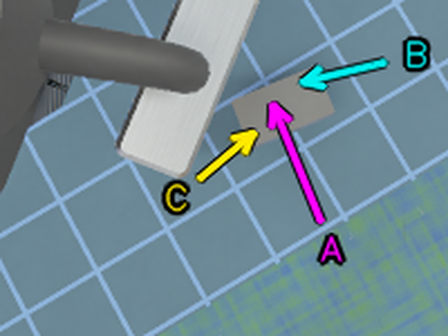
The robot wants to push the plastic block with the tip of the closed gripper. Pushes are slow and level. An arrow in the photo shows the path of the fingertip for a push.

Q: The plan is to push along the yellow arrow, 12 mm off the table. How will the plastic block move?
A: It slides along with almost no turn.
